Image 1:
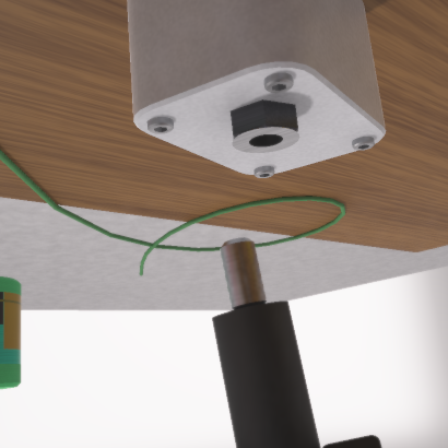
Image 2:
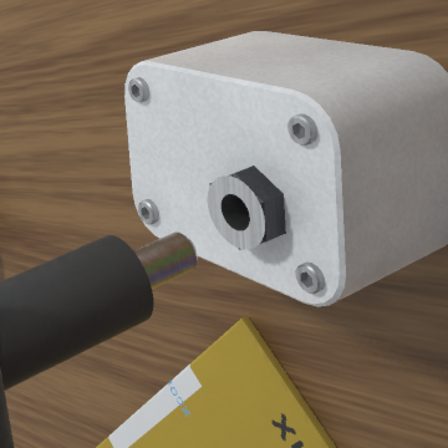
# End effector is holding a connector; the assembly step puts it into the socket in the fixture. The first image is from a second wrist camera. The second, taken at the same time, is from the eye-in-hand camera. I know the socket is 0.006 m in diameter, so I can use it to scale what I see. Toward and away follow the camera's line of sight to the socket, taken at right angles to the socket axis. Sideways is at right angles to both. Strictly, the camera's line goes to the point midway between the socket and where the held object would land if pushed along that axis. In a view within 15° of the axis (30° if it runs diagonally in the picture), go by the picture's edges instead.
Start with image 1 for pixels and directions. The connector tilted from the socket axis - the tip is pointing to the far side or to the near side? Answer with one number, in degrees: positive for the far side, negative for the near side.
-1
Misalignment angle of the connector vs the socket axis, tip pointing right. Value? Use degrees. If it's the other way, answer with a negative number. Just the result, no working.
-6
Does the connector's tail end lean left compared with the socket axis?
No
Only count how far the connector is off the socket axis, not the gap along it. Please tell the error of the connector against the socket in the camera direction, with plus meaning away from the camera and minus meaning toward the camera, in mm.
-6.1 mm
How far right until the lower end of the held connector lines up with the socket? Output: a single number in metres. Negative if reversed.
0.0067
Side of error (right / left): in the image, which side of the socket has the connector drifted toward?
Left
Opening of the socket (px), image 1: (265, 140)
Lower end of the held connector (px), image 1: (236, 240)
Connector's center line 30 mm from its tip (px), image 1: (276, 439)
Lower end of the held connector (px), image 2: (187, 248)
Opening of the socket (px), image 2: (235, 212)
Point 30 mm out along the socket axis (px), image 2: (86, 272)
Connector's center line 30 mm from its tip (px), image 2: (4, 333)
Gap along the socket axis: 0.0186 m
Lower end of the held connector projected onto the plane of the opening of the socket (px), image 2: (278, 210)
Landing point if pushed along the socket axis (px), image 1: (225, 131)
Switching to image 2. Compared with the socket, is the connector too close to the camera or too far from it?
Too close
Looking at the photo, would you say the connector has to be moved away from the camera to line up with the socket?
Yes
